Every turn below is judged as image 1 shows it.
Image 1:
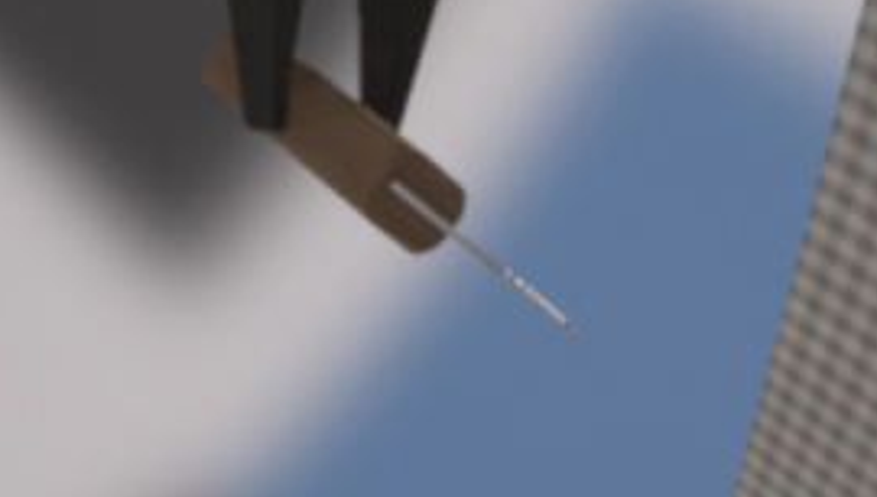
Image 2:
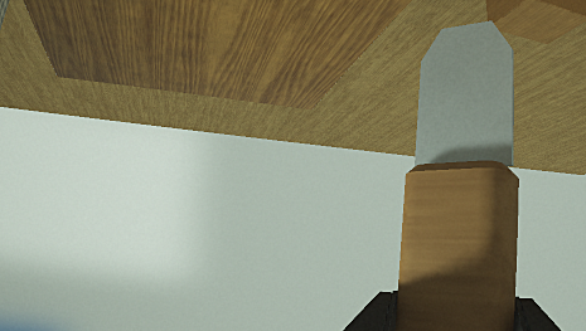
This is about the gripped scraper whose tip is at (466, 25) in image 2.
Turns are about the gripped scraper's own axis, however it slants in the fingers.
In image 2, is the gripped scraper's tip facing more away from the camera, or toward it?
away

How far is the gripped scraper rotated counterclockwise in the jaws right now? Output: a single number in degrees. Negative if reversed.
-24

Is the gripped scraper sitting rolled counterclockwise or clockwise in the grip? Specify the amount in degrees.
24 deg clockwise
